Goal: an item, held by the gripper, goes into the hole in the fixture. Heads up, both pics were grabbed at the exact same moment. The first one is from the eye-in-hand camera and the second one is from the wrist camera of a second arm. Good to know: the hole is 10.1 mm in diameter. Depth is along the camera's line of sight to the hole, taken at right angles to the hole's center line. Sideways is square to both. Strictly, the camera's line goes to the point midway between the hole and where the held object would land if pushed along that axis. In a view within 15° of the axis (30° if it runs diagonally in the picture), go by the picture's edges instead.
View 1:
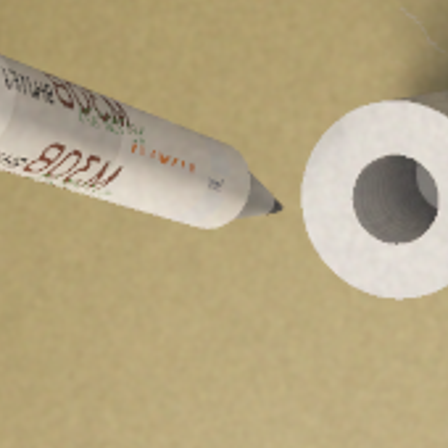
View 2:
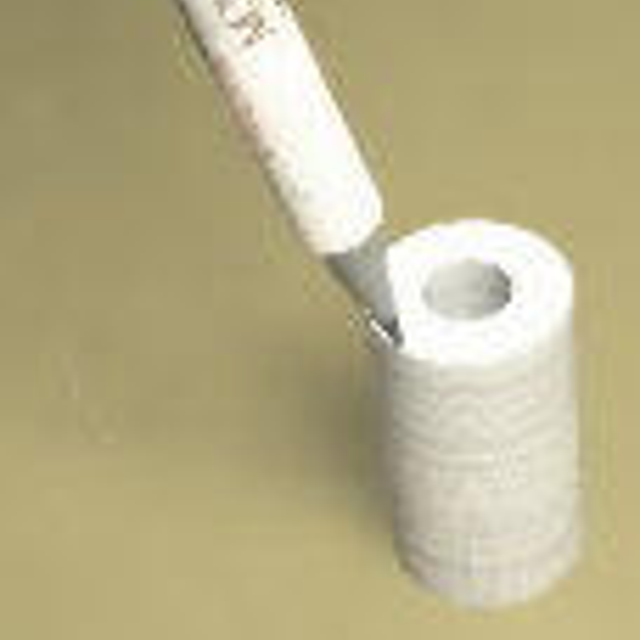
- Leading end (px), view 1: [279, 208]
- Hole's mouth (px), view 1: [395, 199]
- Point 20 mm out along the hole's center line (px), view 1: [352, 217]
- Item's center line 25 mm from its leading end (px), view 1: [176, 172]
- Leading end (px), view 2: [400, 344]
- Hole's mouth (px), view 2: [467, 290]
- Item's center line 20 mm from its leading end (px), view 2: [328, 200]
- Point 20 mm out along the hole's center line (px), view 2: [455, 143]
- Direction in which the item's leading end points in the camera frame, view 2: [0.35, 0.74, 0.58]
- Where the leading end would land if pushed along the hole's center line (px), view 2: [402, 365]
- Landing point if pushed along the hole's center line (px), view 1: [286, 205]

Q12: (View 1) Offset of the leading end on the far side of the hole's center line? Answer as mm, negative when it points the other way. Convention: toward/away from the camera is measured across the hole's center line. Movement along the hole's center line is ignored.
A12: 12

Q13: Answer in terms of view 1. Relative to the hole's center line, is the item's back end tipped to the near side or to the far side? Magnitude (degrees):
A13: 3° to the far side

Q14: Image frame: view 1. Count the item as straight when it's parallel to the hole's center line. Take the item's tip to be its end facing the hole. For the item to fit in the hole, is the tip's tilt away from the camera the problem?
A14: No

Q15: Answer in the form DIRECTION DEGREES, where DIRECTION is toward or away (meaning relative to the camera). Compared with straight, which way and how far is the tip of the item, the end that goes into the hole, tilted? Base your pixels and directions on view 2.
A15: toward 2
